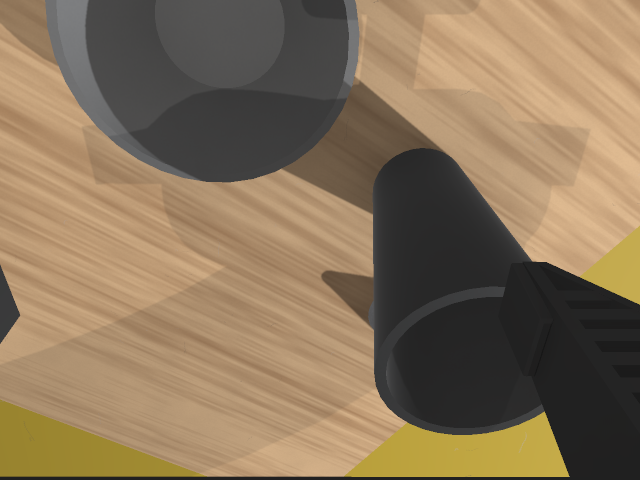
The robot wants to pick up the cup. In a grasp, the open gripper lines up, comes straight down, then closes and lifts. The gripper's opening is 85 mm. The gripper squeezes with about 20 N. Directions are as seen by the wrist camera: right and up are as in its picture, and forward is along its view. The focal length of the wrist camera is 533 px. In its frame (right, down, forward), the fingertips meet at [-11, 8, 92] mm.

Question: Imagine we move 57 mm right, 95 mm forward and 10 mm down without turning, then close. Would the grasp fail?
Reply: No

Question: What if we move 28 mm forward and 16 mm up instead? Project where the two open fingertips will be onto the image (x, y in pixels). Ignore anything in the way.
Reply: [83, 206] and [460, 208]

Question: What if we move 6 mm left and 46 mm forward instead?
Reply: [89, 272] and [418, 273]

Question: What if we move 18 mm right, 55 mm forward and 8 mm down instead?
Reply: [191, 299] and [499, 300]

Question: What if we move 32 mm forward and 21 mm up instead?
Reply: [90, 187] and [456, 188]
